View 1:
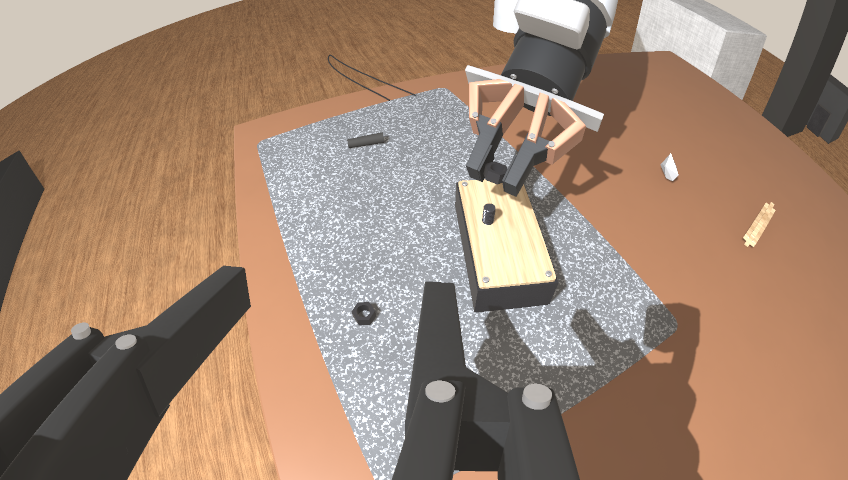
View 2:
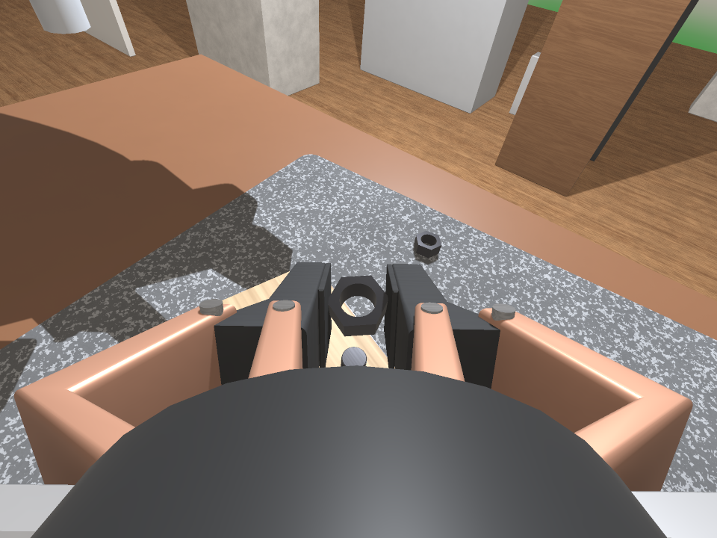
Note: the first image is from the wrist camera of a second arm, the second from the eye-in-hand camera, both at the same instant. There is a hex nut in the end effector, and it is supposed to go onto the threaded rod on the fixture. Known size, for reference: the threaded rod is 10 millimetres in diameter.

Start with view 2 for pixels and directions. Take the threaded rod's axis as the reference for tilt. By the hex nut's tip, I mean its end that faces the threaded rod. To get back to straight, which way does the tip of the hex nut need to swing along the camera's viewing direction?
Toward the camera
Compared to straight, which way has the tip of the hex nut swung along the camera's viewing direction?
Away from the camera
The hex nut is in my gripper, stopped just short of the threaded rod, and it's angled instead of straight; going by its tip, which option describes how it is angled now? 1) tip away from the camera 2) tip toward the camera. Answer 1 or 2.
1
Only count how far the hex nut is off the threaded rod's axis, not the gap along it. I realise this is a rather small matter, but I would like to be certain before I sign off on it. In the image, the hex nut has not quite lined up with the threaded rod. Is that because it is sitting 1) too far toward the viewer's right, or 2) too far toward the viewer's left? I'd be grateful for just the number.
2
